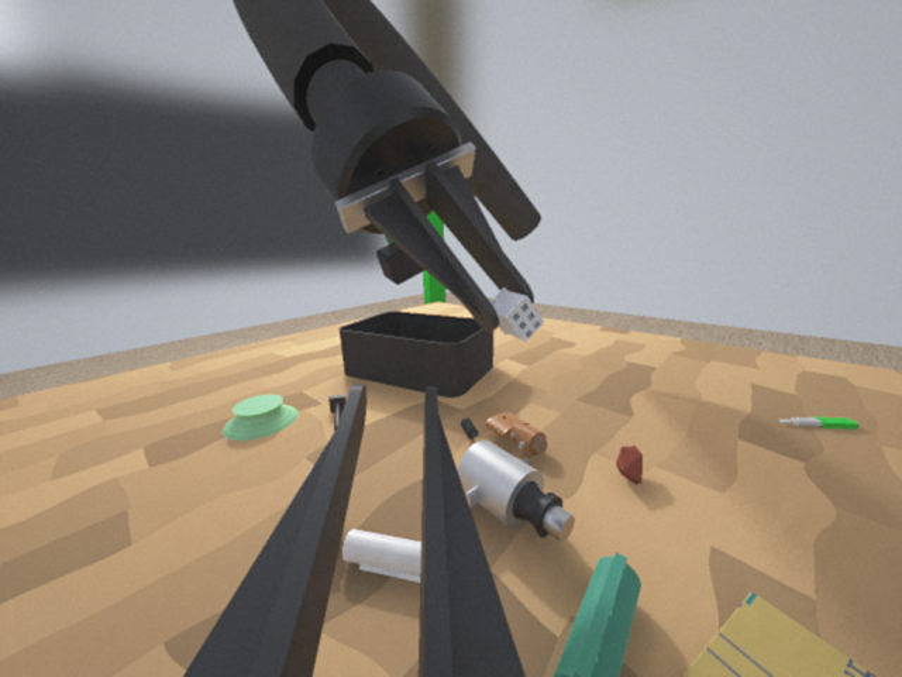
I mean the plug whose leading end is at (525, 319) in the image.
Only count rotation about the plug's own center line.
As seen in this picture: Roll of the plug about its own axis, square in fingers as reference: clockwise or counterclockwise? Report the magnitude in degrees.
counterclockwise, 16 deg
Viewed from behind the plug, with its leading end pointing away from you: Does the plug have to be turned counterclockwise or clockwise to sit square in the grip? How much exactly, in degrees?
counterclockwise, 16 deg
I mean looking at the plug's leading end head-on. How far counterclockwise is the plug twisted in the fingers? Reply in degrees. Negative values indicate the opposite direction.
16
